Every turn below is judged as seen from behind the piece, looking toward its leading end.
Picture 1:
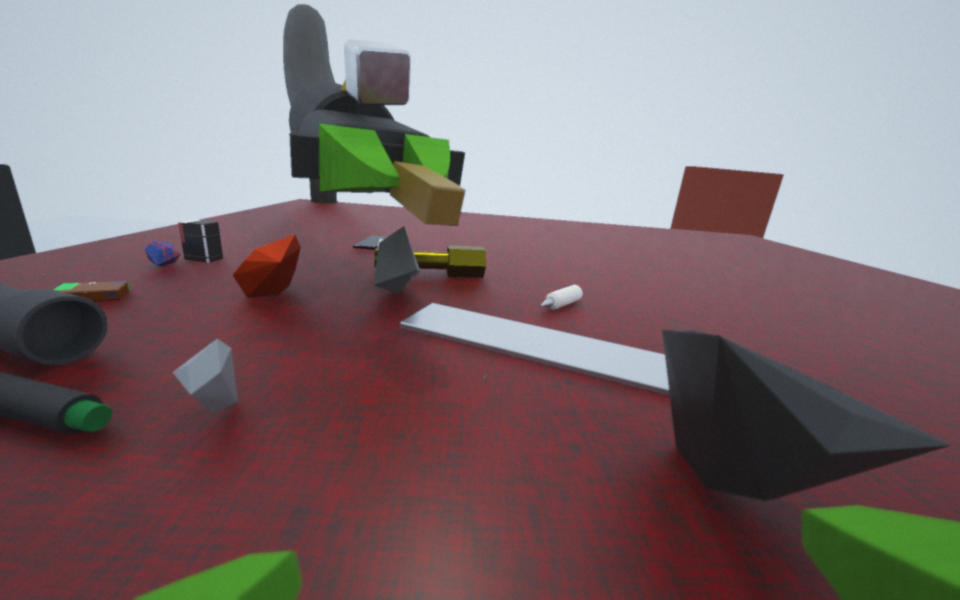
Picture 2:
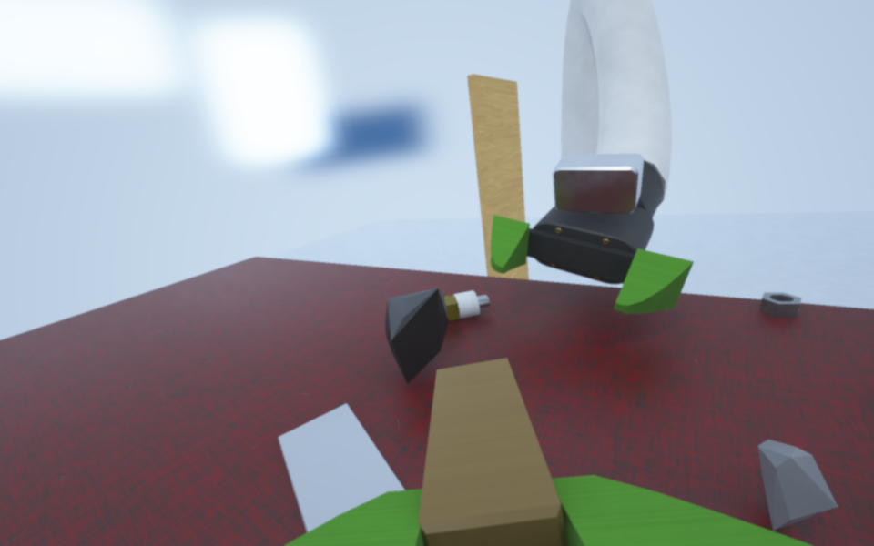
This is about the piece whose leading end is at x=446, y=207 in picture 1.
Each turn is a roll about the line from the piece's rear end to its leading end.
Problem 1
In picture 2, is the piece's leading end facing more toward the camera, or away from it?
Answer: Away

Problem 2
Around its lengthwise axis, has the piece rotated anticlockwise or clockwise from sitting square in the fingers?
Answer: Anticlockwise

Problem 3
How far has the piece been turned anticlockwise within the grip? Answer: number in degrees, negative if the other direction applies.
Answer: 4
